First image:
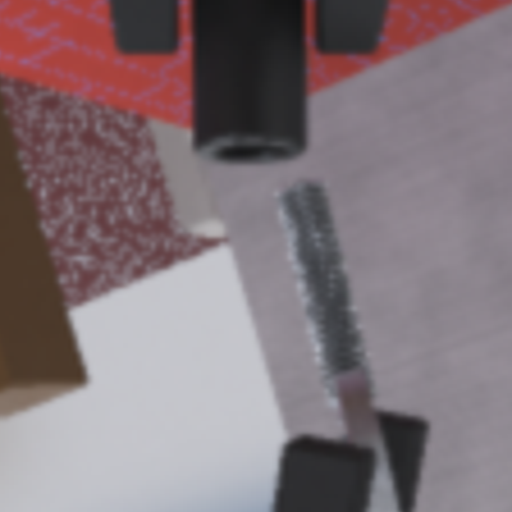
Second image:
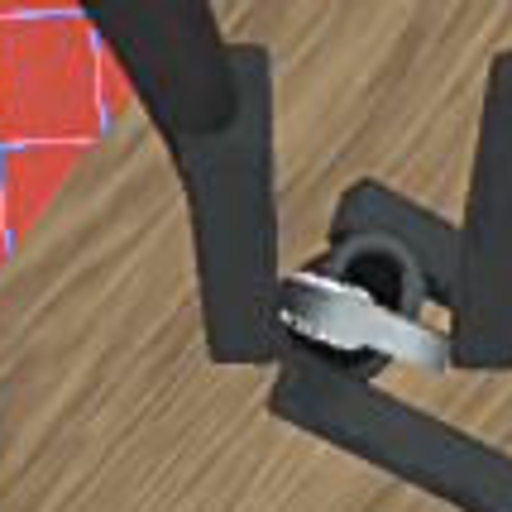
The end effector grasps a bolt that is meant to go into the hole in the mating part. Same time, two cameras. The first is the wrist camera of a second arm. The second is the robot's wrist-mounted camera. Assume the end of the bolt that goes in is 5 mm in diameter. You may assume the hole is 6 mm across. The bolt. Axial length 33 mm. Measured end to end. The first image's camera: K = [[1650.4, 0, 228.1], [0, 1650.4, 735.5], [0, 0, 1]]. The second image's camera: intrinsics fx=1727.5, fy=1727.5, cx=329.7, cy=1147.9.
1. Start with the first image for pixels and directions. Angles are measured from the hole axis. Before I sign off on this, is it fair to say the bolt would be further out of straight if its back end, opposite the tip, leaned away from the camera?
No

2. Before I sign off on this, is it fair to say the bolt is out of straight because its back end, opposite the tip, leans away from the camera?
No

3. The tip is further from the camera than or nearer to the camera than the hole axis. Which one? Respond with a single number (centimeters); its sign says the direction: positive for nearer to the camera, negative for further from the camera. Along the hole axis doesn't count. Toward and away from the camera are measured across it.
-0.67

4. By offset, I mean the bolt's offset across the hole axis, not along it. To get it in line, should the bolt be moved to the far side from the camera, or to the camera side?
To the camera side, 6.7 mm.

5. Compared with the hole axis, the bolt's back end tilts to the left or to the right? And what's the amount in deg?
13° right

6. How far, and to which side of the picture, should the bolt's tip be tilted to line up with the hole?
13° to the right

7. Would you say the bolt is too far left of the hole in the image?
No

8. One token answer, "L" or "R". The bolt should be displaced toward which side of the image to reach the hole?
L
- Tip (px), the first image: (300, 189)
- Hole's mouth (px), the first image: (250, 153)
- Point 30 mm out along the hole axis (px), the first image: (254, 488)
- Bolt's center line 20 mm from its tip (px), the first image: (351, 394)
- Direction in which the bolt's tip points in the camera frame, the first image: [-0.24, -0.97, 0.01]
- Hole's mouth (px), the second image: (375, 285)
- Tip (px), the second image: (301, 301)
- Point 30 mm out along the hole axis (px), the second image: (455, 204)
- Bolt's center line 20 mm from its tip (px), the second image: (349, 318)
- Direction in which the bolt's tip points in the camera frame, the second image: [-0.22, -0.49, 0.84]
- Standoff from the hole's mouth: 0.18 cm
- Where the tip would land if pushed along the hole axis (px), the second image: (298, 305)
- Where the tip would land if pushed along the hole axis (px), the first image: (300, 169)
